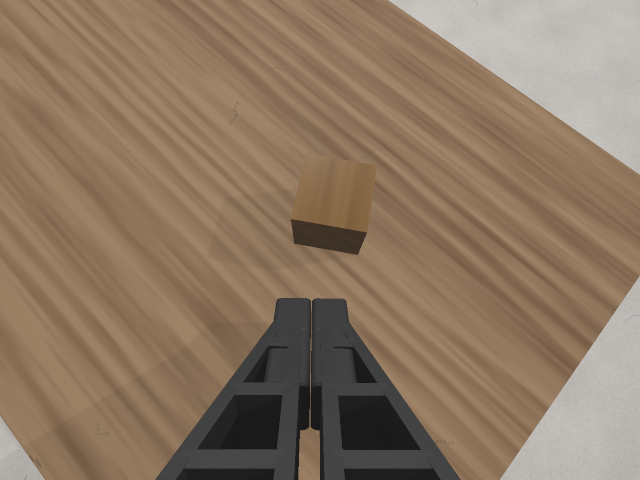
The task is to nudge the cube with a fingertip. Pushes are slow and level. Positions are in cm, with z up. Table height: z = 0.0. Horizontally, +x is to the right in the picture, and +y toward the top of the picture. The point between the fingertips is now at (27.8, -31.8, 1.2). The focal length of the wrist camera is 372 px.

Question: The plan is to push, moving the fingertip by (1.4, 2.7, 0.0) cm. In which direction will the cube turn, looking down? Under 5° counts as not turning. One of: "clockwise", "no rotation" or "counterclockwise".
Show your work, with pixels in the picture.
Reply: The push goes from (311, 318) to (355, 235).
In the picture, it goes mostly up.
The center of mass is at (333, 206).
The push's line passes right of the center of mass.
Pushing up, right of the center of mass, turns it counterclockwise.
Answer: counterclockwise

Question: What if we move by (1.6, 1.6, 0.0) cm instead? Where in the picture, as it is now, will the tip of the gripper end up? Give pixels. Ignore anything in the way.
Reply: (362, 267)

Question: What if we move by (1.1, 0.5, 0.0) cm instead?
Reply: (348, 301)

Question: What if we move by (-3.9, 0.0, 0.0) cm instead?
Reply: (183, 318)

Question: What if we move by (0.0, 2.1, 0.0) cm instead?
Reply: (311, 252)
